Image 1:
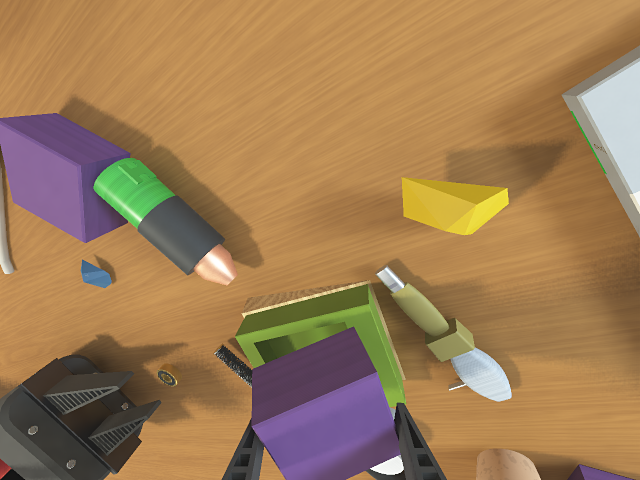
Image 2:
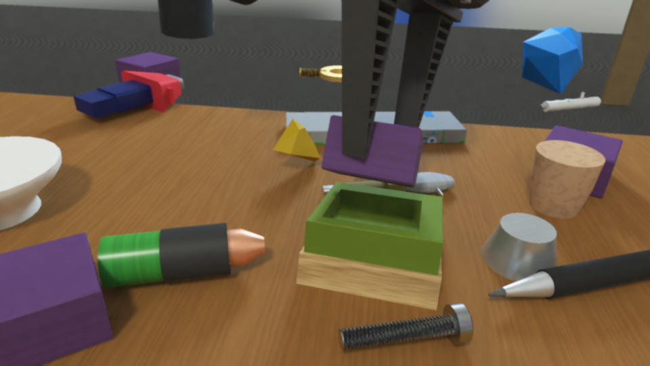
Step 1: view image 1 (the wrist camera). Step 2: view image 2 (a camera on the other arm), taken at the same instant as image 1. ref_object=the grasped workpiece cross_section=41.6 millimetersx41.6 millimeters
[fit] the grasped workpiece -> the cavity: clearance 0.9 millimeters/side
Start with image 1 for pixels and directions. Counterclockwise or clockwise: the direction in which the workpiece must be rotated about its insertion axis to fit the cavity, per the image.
counterclockwise

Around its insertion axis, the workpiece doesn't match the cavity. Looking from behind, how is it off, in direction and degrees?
Clockwise by 2°

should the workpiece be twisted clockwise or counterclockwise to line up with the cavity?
counterclockwise

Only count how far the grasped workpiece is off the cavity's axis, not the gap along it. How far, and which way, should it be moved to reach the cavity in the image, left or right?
3 mm left

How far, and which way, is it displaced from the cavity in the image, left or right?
3 mm right

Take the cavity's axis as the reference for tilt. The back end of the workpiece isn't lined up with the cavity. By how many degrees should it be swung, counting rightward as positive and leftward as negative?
-17°

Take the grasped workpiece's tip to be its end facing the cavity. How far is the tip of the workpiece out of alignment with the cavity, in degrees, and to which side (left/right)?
17 degrees, left

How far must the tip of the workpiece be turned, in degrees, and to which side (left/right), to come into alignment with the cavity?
17 degrees, right

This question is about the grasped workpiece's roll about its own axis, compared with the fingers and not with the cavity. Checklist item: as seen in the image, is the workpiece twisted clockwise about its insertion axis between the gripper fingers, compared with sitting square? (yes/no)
No

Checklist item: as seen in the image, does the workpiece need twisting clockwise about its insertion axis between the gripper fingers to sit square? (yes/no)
Yes

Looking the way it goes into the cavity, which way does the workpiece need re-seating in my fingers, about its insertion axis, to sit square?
Clockwise

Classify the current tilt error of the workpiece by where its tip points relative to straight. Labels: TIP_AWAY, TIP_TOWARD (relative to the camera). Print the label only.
TIP_AWAY

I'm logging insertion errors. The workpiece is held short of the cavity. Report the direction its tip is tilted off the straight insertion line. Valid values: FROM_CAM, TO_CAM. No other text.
FROM_CAM

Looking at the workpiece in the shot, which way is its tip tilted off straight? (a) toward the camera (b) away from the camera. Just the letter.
b

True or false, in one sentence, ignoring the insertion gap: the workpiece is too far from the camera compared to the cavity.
False, it is not too far from the camera.

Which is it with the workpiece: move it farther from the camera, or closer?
Move it farther from the camera, 6 mm.
